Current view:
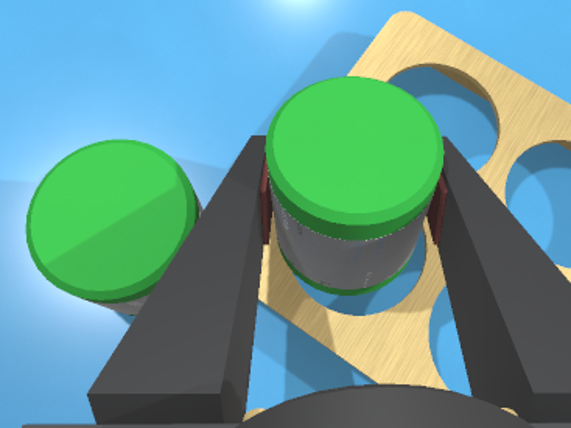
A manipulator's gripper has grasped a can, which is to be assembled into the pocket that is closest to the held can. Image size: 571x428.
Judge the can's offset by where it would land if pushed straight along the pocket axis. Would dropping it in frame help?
Yes

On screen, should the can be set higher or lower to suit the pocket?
lower

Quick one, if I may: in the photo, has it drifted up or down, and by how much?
Up, 2.7 mm

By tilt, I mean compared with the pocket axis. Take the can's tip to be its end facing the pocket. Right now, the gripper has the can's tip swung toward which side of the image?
Right

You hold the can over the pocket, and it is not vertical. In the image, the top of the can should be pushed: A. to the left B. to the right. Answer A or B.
B

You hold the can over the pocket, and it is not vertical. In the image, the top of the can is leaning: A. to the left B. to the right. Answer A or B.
A

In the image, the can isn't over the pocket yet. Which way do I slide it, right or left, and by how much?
Right, 4.1 mm

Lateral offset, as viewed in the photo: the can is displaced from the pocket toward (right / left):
Left

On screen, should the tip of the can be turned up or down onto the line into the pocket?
up

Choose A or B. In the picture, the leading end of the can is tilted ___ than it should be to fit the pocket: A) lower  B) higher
A

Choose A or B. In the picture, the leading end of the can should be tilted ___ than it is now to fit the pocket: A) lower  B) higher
B
